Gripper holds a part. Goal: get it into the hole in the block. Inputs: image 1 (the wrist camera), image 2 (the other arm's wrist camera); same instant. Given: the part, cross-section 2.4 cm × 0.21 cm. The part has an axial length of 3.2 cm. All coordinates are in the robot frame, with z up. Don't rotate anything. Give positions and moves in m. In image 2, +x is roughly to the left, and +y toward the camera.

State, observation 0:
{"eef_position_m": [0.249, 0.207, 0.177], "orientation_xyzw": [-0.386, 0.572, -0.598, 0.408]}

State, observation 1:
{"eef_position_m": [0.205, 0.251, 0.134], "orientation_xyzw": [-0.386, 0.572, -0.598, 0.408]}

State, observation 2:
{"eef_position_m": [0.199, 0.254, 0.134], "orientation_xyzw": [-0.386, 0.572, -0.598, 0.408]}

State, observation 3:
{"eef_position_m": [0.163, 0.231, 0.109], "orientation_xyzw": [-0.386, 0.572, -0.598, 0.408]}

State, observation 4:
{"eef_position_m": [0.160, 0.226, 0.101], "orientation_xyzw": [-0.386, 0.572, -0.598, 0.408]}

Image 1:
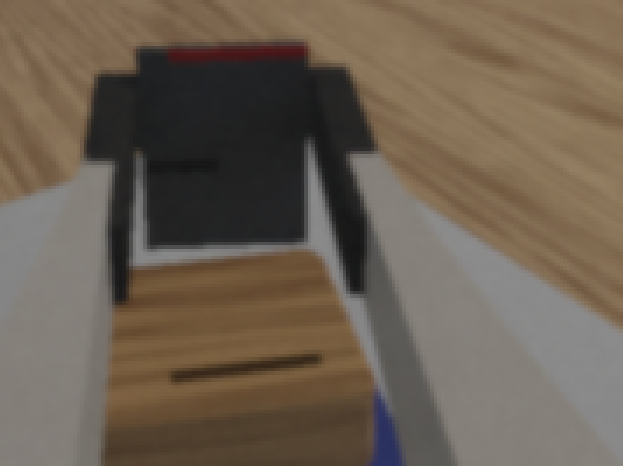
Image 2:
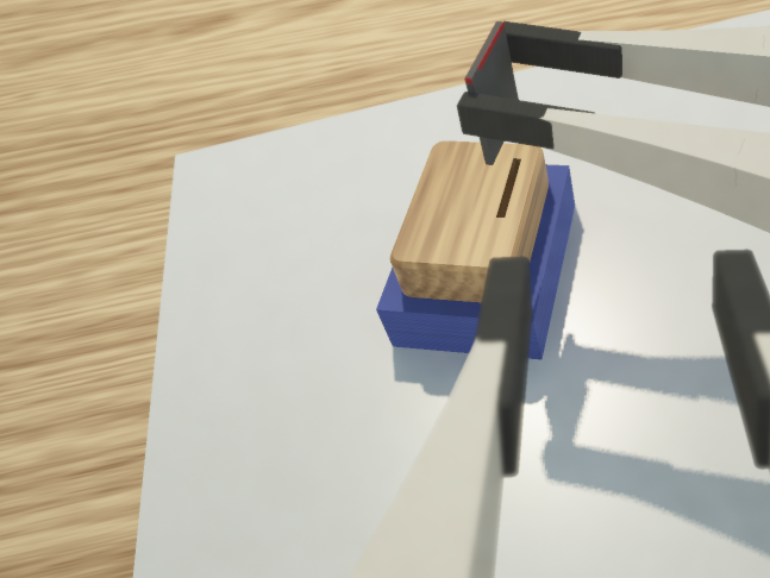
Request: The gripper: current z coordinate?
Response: 0.101
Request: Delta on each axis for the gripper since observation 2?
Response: [-0.039, -0.028, -0.033]
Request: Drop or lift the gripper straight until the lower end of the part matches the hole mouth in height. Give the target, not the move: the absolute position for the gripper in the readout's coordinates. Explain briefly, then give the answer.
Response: Now at [0.160, 0.226, 0.101]
Move by [0.000, 0.000, -0.026]
x: 0.160 + 0.000 = 0.160
y: 0.226 + 0.000 = 0.226
z: 0.101 - 0.026 = 0.075
Final answer: [0.160, 0.226, 0.075]
